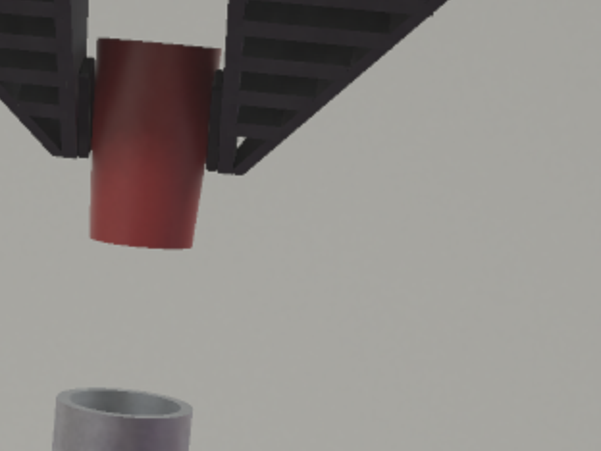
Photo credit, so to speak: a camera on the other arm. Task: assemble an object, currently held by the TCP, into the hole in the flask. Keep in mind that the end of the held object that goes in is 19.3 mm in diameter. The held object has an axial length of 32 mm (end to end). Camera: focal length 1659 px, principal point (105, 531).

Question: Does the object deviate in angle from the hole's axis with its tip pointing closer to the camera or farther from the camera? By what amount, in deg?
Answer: 0.0°
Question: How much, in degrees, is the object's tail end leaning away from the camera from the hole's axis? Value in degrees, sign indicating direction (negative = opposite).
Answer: 0.0
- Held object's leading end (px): (140, 241)
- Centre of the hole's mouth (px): (124, 402)
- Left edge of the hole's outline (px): (68, 397)
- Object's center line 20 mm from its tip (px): (152, 119)
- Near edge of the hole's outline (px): (123, 414)
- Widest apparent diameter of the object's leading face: 103 px
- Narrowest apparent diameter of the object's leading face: 11 px
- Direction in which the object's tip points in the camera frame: [-0.09, 0.96, 0.28]
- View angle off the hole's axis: 78.4°
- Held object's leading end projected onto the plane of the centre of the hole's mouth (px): (125, 402)
